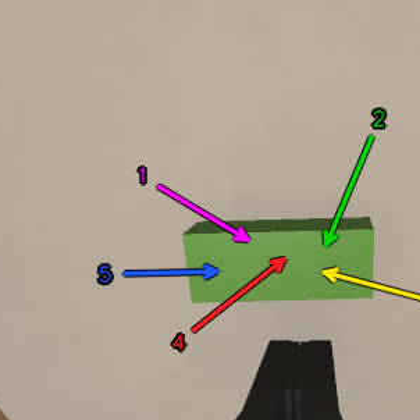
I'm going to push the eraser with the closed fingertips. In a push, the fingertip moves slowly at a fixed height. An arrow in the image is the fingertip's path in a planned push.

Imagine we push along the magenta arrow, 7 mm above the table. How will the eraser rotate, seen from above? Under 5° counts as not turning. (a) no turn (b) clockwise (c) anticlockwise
c
